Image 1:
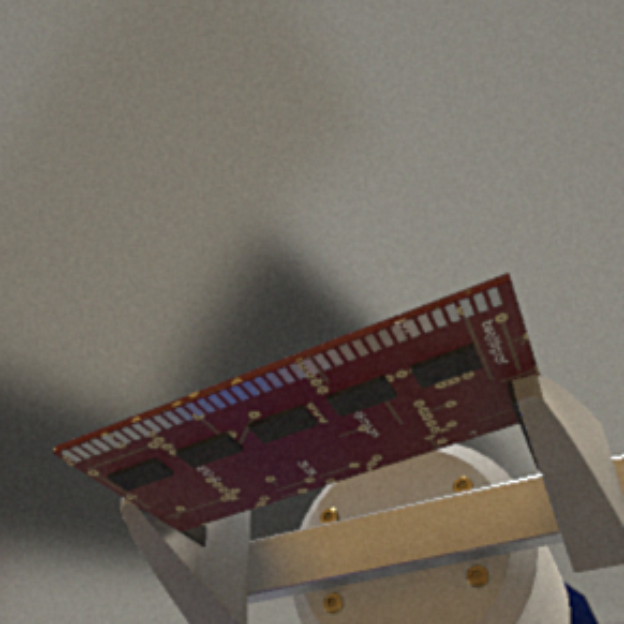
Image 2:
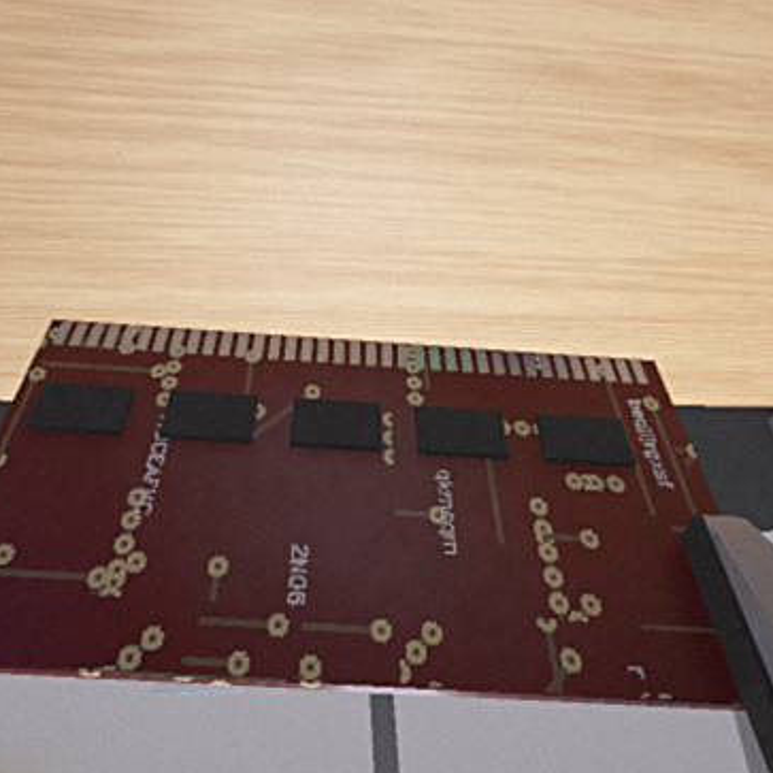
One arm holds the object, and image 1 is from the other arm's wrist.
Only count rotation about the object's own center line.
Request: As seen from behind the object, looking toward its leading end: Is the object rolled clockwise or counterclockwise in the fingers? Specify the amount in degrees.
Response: 4 degrees clockwise
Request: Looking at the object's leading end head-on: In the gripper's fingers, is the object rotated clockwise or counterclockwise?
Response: counterclockwise
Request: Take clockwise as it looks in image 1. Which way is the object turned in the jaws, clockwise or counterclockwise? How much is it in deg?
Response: 4 degrees counterclockwise
